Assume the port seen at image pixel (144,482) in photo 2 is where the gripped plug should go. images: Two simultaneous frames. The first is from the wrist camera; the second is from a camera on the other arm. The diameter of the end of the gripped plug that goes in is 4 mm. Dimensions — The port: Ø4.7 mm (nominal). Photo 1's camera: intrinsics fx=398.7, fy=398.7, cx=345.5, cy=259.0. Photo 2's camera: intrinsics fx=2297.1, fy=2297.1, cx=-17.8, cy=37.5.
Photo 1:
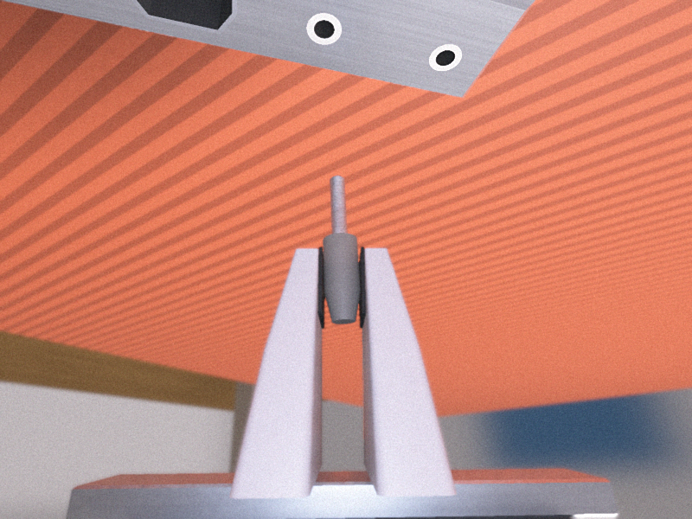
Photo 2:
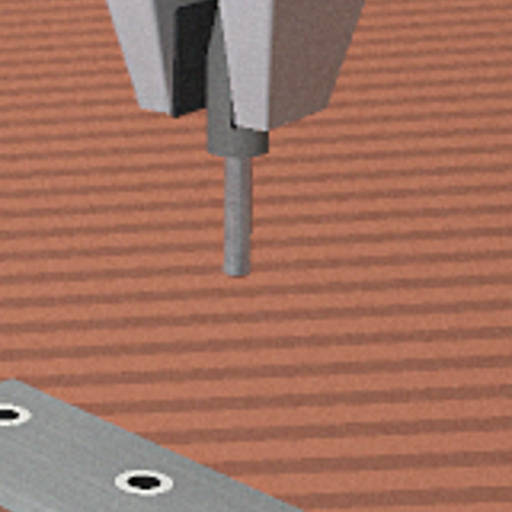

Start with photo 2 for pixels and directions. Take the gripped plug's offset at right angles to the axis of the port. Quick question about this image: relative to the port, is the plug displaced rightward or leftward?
It's displaced rightward.
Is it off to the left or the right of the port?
right
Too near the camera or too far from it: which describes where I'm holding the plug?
Too far from it.
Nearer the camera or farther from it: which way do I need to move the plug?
Nearer the camera.
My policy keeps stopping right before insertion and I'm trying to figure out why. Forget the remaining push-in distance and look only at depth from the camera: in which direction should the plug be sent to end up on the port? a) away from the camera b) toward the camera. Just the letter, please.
b
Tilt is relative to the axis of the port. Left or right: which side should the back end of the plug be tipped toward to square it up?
Right
